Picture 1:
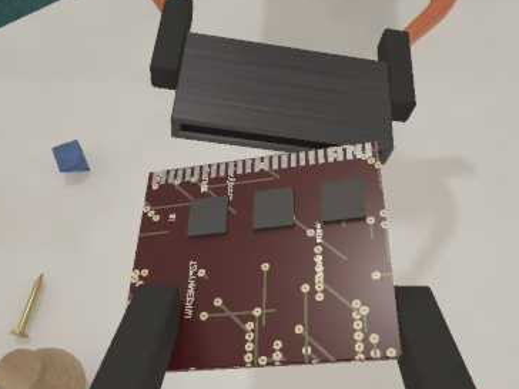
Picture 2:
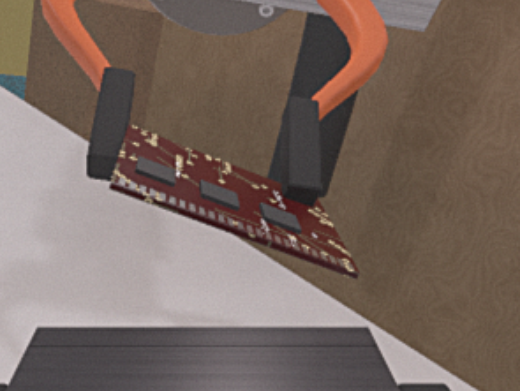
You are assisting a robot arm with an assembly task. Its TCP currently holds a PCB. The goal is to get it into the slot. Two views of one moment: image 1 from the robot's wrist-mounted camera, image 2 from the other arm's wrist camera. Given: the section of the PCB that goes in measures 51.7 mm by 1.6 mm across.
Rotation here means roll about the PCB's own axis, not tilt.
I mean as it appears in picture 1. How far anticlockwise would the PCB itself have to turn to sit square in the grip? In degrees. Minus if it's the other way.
-13

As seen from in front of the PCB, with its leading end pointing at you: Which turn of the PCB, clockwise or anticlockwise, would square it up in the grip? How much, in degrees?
anticlockwise, 13 degrees
